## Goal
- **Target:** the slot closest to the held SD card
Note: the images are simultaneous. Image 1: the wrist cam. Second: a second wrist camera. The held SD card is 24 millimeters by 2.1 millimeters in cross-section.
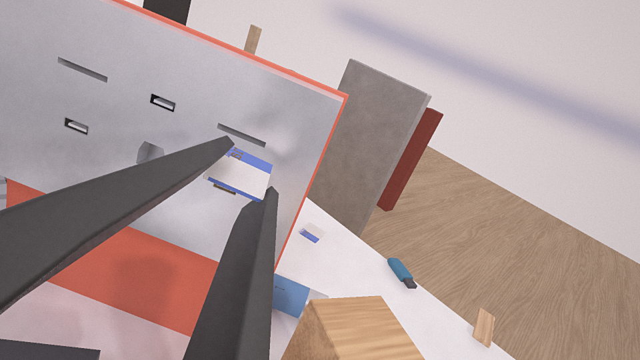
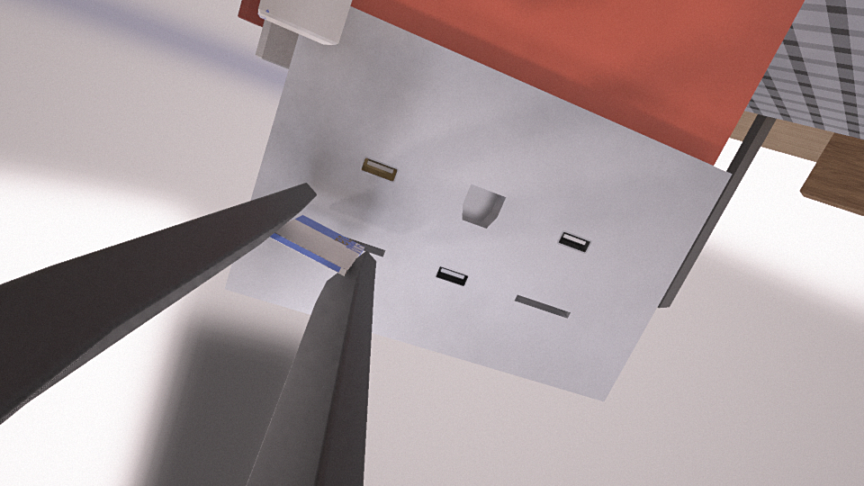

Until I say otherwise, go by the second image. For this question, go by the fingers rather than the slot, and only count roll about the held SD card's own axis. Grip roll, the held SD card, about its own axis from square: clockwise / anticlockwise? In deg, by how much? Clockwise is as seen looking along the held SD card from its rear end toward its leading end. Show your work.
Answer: Across its leading end, its midline runs from (301, 217) to (363, 249)
Square in the fingers, that would run from (310, 206) to (355, 259)
So it's rolled about 23° anticlockwise
Final answer: anticlockwise, 23°

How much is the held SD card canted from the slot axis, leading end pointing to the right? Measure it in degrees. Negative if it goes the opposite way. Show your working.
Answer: Leading end at (332, 233)
30 mm back along its center line: (309, 252)
If it were straight, that would be at (322, 263)
The difference has a component of 15.3 px to the left
At about 3.57 px/mm, that's 15.3 / 3.57 = 4.3 mm
Its rear end leans asin(4.3 / 30) = 8° that way, so its leading end points to the right
Final answer: 8

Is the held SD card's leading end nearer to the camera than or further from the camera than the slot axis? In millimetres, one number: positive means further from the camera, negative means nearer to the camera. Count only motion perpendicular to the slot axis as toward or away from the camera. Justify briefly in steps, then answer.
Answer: The second image: leading end at (332, 233), slot at (353, 243)
The first image: leading end at (248, 155), slot at (241, 135)
Let g be the gap along the axis, d the offset away from the second image's camera, and s the offset to the right in the second image
s ≈ -7.7 mm
In the second image it looks -2.0 mm out along the axis: 0.31 g + 0.95 d + 0.07 s = -2.0
In the first image it looks 3.2 mm out along the axis: 0.4 g - 0.73 d + 0.55 s = 3.2
Solving: g = 9.9 mm, d = -4.8 mm
Final answer: -4.8

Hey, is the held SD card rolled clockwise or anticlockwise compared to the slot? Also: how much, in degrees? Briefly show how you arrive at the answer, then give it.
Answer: Across its leading end, its midline runs from (301, 217) to (363, 249)
Matched to the slot, that would run from (300, 221) to (365, 245)
So it's rolled about 7° clockwise
Final answer: clockwise, 7°

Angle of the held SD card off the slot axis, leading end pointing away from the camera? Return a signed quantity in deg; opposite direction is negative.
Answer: 4

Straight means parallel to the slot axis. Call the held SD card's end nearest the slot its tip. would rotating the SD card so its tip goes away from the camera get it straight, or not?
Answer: no
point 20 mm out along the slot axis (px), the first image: (226, 146)
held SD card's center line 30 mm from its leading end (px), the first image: (234, 186)
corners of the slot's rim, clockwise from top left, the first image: (218, 122), (266, 142), (264, 147), (216, 128)
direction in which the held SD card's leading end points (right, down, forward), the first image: [0.00, -0.47, 0.88]
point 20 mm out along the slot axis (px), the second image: (349, 261)
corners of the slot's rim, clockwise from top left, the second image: (321, 228), (385, 250), (383, 257), (319, 236)
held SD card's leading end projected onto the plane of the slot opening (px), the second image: (335, 226)
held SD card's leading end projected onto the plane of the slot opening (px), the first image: (254, 149)
